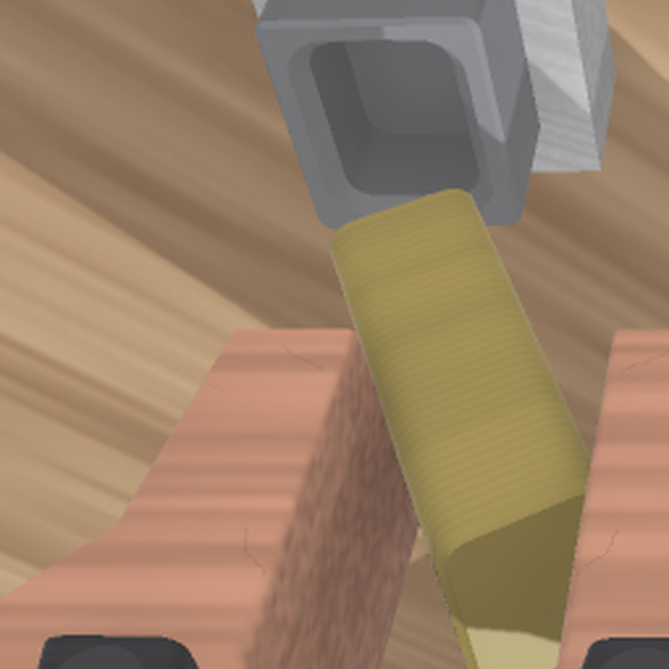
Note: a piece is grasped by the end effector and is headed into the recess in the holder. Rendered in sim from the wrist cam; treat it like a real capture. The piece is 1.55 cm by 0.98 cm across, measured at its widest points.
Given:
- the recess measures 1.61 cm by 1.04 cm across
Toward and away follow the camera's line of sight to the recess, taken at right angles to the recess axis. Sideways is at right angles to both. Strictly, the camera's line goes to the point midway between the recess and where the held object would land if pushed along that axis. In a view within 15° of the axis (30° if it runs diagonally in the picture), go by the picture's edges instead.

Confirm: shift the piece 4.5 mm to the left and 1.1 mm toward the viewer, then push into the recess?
No. Swing the piece's rear end 22.9 degrees to the left and 13.9 degrees away from the viewer, pivoting on its tip. Then make that move, and push it straight in.
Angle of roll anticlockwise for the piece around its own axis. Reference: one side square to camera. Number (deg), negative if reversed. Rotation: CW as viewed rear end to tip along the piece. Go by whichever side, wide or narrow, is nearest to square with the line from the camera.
-3.9
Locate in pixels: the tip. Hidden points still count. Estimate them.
[418, 281]
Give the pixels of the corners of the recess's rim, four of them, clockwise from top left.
[298, 53], [443, 50], [481, 204], [348, 207]
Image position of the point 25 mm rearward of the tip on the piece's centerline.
[524, 553]
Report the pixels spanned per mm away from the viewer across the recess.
9.3
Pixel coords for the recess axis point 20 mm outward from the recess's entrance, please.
[327, 346]
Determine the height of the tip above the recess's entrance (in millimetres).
12.4 mm
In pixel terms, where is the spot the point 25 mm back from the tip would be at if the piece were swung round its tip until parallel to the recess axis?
[330, 614]
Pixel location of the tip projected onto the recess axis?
[355, 257]
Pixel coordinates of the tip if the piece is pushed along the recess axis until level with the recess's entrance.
[451, 156]
